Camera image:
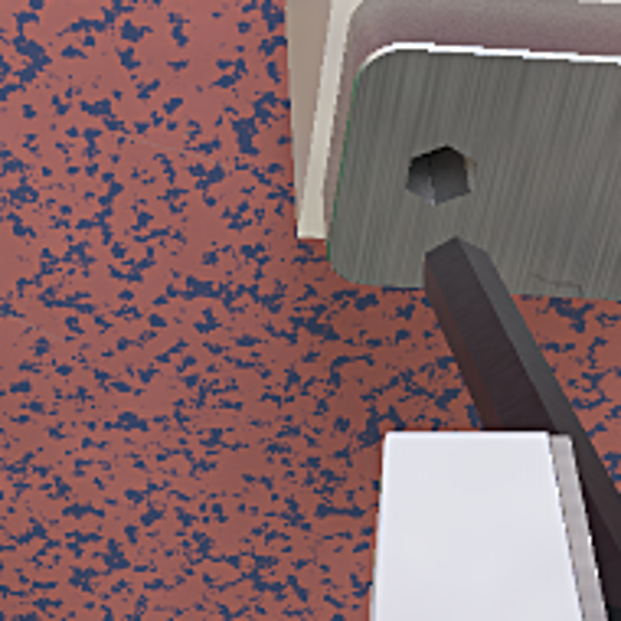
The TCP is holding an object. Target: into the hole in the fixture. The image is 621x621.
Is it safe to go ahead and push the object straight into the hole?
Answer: No. Swing the object's back end 7° to the left and 19° further from the camera, pivoting on its tip. Roll it 5° clockwise, as seen from its back end. Then guide it straight in.
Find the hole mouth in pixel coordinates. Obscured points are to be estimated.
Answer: [440, 175]
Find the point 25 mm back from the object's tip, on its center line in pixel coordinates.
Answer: [511, 386]
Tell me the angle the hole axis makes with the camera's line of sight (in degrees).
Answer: 39
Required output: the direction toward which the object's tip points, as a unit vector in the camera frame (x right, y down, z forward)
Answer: [-0.05, -0.36, 0.93]
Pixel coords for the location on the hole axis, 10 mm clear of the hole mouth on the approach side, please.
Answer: [451, 244]
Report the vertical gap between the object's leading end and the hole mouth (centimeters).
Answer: 1.3
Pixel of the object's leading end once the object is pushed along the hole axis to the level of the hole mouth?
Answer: [440, 176]
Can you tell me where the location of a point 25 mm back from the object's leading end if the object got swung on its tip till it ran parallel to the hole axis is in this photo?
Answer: [486, 477]
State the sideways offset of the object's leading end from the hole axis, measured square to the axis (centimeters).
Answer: 0.0
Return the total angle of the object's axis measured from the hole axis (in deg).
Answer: 20
